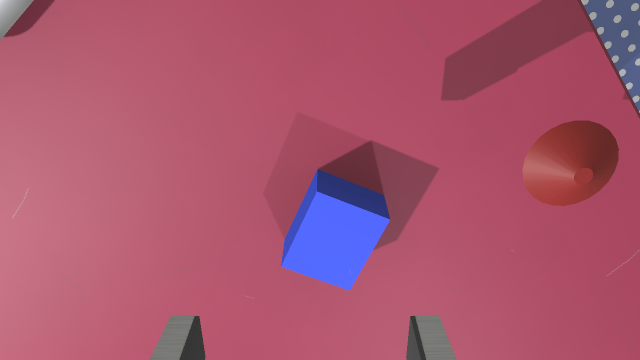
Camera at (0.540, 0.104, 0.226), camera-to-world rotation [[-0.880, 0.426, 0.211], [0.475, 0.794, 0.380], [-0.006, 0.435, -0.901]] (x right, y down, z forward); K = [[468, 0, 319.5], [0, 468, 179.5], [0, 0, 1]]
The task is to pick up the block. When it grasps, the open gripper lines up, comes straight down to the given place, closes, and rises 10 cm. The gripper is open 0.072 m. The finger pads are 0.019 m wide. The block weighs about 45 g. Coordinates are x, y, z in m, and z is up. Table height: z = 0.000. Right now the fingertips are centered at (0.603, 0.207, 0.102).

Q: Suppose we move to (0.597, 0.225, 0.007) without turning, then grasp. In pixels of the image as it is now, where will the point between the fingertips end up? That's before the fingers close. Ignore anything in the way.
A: (336, 225)

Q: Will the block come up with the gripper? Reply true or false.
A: true

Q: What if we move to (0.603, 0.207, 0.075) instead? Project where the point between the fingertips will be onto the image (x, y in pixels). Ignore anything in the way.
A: (307, 288)

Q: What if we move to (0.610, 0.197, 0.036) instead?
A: (286, 225)
